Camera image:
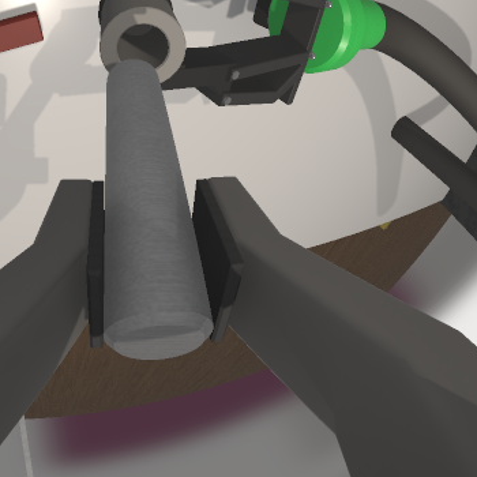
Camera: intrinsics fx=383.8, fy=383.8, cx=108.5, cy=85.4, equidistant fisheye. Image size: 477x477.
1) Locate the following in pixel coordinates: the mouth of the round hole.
(143, 49)

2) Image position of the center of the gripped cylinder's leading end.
(132, 80)

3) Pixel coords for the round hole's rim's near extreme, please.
(139, 24)

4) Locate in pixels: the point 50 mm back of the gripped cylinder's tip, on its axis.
(143, 181)

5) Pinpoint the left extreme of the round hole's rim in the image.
(117, 53)

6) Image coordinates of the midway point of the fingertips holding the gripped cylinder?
(148, 218)

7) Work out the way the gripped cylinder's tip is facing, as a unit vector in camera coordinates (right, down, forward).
[0.00, -0.47, 0.88]

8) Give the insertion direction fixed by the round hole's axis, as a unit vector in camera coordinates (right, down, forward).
[0.00, -0.47, 0.88]

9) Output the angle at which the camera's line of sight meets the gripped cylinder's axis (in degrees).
27°

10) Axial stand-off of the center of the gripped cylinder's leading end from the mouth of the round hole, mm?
10.0 mm

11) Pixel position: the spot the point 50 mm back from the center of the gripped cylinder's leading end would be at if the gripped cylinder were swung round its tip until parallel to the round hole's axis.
(143, 181)

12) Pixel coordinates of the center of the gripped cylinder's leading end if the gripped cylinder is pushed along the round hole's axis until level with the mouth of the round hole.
(131, 68)

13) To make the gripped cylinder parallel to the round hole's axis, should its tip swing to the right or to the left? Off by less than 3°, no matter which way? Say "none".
none

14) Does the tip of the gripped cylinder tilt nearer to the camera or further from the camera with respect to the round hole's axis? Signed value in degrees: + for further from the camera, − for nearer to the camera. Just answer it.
0

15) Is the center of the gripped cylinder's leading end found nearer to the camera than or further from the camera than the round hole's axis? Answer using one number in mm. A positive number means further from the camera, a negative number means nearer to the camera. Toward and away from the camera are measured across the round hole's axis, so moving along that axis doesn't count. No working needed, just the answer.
6.7

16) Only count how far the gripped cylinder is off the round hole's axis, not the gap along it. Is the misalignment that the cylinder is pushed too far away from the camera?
Yes
